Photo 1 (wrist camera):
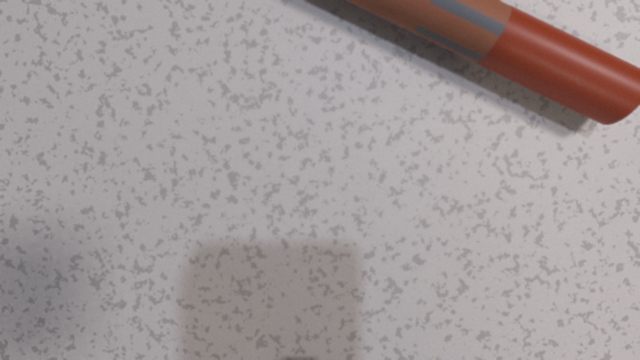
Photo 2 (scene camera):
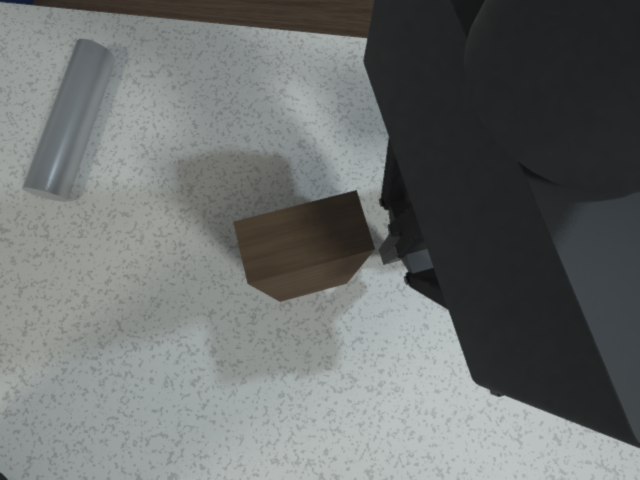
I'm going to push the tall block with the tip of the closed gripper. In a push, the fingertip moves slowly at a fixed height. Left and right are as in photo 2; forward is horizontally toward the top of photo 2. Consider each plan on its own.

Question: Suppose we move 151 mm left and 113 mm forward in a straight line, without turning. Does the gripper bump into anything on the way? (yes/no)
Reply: yes

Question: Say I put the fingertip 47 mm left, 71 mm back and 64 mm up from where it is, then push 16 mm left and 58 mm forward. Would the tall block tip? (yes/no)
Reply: yes

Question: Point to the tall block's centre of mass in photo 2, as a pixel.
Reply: (307, 262)

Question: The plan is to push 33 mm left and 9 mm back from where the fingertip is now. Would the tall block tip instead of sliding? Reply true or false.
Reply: false

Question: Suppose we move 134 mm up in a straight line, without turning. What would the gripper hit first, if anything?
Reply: Nothing

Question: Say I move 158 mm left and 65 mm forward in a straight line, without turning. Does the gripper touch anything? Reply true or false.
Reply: true
